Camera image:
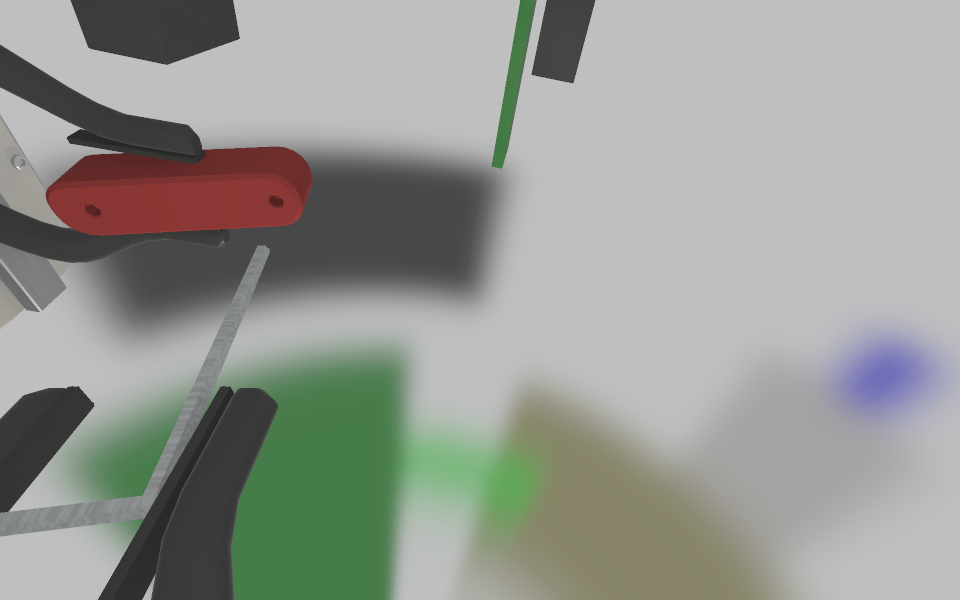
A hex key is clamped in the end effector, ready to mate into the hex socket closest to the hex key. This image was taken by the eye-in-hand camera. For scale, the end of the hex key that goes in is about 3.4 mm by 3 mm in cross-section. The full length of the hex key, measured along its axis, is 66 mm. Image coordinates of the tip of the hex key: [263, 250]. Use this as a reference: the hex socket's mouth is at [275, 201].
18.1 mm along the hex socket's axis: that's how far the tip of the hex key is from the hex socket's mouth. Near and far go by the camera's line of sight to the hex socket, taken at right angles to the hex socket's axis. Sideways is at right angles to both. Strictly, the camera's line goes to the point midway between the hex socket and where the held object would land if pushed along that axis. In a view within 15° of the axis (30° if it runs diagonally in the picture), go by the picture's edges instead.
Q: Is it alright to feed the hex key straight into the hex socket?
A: No. Swing the hex key's rear end 5° further from the camera, pivoting on its leading end. Move the hex key 2 mm to the left and 2 mm nearer to the camera. Then slide it straight in.
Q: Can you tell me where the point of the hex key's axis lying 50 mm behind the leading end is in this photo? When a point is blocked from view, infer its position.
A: [189, 420]
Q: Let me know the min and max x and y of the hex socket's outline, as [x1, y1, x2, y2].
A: [268, 195, 282, 207]
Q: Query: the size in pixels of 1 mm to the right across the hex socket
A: 4.1
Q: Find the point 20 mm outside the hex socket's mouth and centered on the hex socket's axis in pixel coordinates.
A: [255, 247]
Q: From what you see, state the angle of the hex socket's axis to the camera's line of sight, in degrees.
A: 37°
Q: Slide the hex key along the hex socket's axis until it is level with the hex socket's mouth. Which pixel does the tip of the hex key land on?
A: [280, 209]
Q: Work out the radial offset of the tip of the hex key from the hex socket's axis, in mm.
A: 2 mm
